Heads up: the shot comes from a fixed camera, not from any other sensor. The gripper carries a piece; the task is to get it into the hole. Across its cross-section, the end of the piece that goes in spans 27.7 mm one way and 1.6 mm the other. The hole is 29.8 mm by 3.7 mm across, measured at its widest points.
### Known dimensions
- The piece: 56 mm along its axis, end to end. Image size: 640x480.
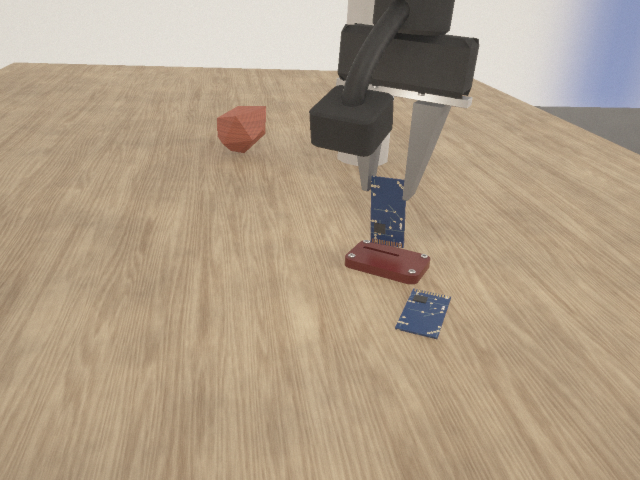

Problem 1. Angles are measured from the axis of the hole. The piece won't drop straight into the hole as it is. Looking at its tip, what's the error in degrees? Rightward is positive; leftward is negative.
+4.1°
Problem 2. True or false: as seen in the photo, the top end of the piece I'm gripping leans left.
True
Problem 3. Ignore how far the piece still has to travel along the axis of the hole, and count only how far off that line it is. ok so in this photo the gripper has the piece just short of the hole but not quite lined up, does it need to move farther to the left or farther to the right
farther to the left
